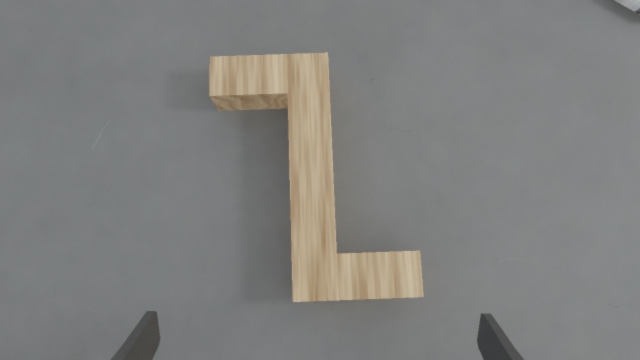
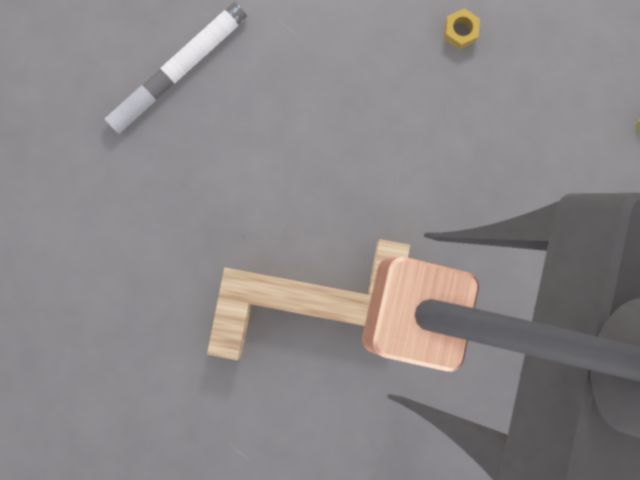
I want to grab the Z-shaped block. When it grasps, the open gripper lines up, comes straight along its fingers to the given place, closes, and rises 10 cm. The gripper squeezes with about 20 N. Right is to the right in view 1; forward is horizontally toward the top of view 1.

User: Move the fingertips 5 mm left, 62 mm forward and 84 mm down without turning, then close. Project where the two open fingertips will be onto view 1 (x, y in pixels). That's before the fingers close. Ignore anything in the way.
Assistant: (211, 183) and (406, 184)

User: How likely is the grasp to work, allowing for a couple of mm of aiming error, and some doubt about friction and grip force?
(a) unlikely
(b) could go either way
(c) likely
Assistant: b

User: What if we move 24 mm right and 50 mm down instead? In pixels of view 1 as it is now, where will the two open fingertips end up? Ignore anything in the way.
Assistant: (254, 310) and (494, 311)
